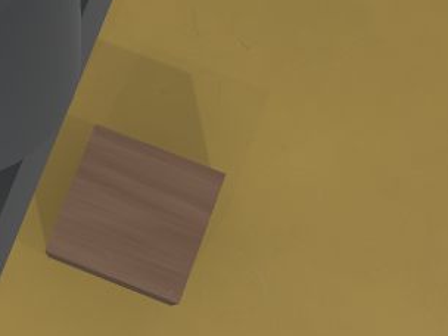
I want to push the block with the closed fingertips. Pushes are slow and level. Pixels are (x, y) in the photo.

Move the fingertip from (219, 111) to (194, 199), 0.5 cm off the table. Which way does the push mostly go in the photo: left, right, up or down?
down

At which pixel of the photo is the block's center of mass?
(134, 217)

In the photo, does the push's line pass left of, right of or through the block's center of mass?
Right of it

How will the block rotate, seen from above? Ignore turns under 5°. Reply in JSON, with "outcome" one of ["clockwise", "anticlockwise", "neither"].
{"outcome": "clockwise"}
